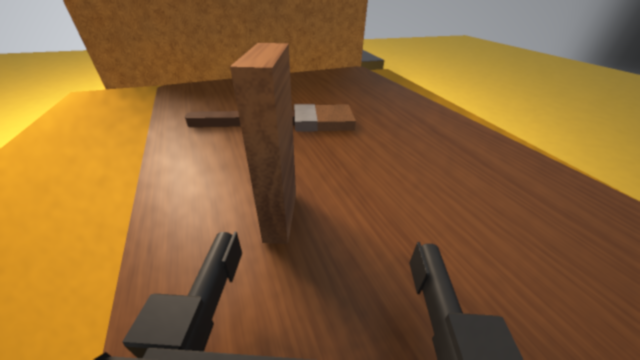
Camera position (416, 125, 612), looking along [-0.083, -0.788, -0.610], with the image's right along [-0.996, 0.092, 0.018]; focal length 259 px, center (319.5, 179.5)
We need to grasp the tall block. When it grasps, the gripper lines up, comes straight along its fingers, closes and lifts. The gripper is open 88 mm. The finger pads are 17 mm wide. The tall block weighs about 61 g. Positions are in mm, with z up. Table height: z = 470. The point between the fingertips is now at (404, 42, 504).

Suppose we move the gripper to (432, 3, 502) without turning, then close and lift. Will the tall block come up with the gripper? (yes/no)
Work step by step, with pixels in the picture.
Open fingertips: (202, 197) and (343, 205)
Their height above the table: 32 mm
Way in: clear.
The fingers overlap it by 7 mm from their tips.
Width at the pads: 17 mm
Once gripped, the pads press on it head-on.
Weight: about 61 g
Center of mass: (274, 152)
The pads can hold that.
Answer: yes

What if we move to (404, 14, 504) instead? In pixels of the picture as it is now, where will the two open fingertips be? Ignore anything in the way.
(247, 205) and (395, 213)

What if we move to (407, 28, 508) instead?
(237, 217) and (399, 226)

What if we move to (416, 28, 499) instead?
(223, 230) and (380, 239)

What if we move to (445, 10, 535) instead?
(158, 161) and (325, 168)

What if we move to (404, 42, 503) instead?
(240, 243) and (412, 253)

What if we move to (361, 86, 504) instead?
(332, 325) and (562, 340)
